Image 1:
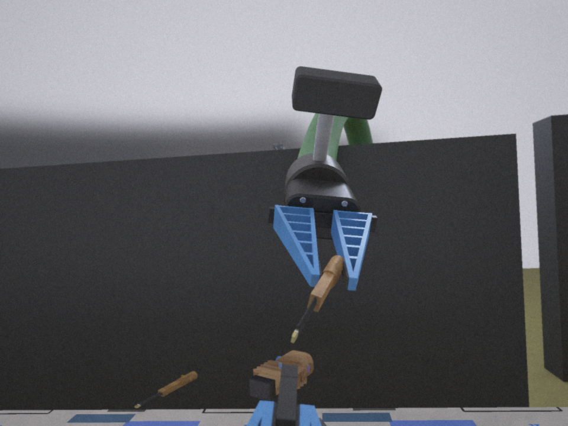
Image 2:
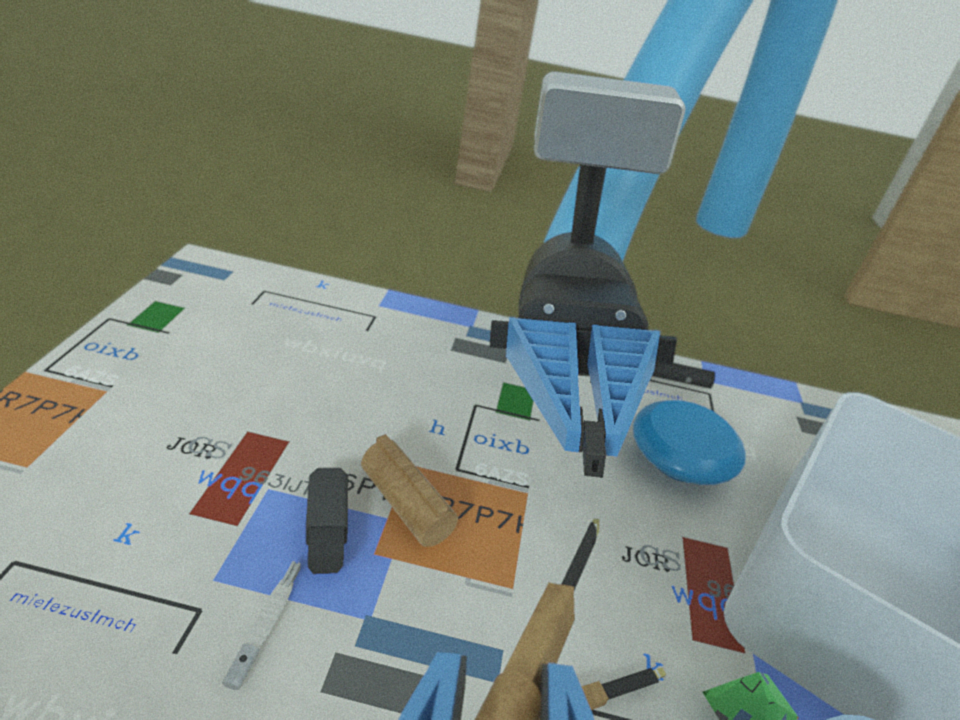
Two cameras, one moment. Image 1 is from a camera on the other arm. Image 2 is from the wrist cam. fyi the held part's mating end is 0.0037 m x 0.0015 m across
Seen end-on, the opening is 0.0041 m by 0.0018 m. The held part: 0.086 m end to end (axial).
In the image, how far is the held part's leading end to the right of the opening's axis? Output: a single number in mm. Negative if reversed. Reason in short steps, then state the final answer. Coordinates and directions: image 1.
Tip at [292, 339], opening at [289, 373]
Gap along the axis ≈ 24.9 mm
Pushed straight in, it lands at [289, 382]
Its miss has a component of 0.8 px to the right
Scale that way ≈ 2.85 px/mm
Offset = 0.8 / 2.85 = 0.3 mm
So: 0.3
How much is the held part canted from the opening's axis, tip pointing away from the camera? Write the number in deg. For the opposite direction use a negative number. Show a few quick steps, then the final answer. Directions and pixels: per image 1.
Tip at [292, 339]
50 mm back along its center line: [322, 288]
If it were straight, that would be at [296, 283]
The difference has a component of 1.2 px further from the camera
At about 1.69 px/mm, that's 1.2 / 1.69 = 0.7 mm
Its rear end leans asin(0.7 / 50) = 1° that way, so its tip points nearer to the camera
So: -1
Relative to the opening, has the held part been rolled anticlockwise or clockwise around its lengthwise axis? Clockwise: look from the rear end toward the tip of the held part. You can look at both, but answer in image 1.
Anticlockwise
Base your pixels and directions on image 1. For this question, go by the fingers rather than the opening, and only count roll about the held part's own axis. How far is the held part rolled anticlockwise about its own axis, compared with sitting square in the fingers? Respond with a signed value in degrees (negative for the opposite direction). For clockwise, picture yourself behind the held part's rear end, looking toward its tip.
7
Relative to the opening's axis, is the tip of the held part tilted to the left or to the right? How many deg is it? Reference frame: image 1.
Left, 16 deg
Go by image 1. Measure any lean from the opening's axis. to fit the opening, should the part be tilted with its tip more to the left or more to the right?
right
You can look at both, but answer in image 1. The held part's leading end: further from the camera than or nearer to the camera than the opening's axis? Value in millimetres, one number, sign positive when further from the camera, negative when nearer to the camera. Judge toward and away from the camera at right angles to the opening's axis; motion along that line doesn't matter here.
3.8
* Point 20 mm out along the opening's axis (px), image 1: [291, 338]
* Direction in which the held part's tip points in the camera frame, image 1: [-0.34, 0.25, -0.91]
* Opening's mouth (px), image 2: [595, 465]
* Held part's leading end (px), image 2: [597, 523]
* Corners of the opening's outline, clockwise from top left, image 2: [592, 459], [599, 460], [597, 472], [591, 471]
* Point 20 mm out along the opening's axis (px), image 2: [599, 501]
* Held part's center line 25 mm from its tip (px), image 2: [571, 579]
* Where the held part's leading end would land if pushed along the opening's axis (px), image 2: [592, 477]
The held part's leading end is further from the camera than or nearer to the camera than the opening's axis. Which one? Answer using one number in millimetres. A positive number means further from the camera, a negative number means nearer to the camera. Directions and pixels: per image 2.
3.7
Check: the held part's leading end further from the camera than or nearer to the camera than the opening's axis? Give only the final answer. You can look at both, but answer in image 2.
Further
